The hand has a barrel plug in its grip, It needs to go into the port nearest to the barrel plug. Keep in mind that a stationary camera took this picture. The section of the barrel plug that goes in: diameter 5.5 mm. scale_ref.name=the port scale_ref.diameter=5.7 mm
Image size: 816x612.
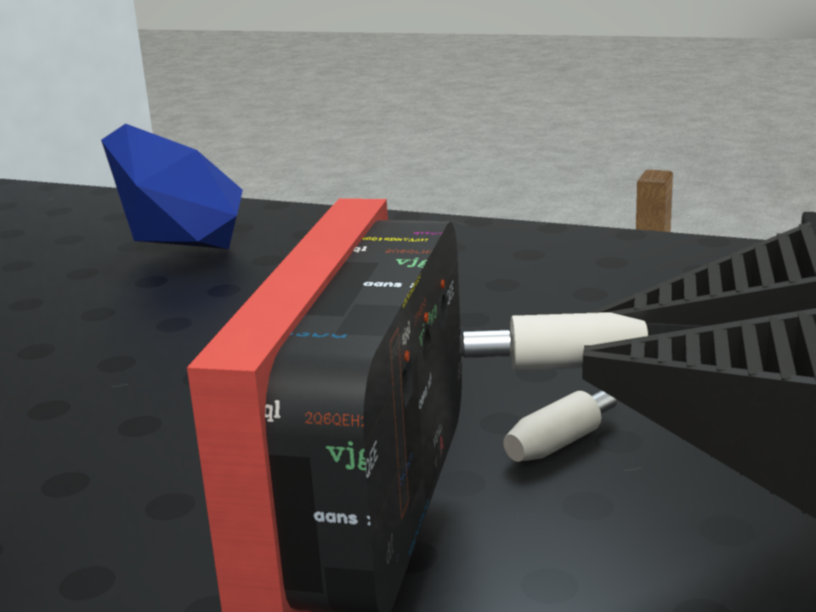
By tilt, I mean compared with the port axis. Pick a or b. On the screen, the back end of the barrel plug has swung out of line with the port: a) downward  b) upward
b

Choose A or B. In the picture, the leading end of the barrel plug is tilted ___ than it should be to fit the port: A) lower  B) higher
A

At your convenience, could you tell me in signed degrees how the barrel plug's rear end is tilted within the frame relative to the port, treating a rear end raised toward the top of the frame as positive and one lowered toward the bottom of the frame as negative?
+4°

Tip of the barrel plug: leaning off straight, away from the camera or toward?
Toward
